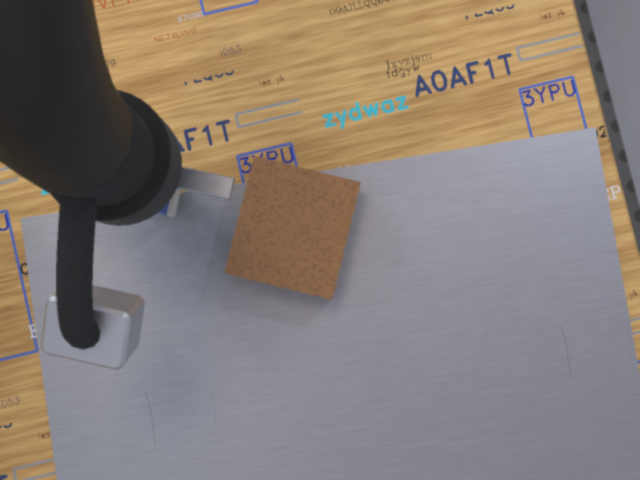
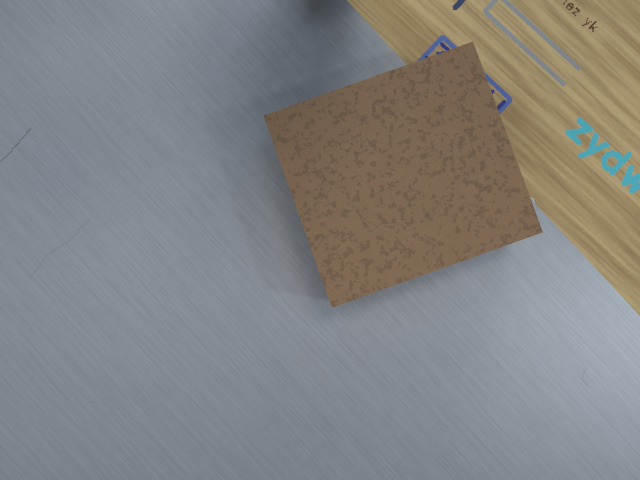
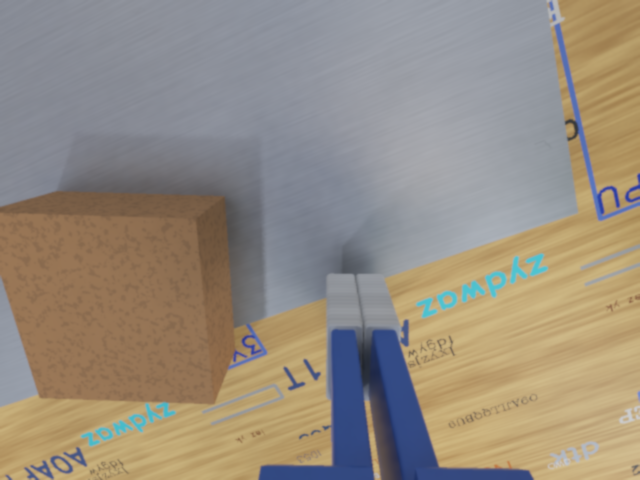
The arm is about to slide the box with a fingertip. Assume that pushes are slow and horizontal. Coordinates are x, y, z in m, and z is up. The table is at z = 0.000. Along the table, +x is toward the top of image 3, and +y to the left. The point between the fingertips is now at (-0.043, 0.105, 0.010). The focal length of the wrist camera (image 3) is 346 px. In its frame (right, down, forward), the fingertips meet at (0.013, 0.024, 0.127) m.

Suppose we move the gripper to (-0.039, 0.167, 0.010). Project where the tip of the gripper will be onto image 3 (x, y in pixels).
(186, 295)

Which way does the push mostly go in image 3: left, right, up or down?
left

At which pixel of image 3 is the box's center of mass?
(133, 295)

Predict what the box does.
It slides along with almost no turn.

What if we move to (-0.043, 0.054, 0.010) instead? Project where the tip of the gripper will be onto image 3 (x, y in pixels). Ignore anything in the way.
(495, 307)
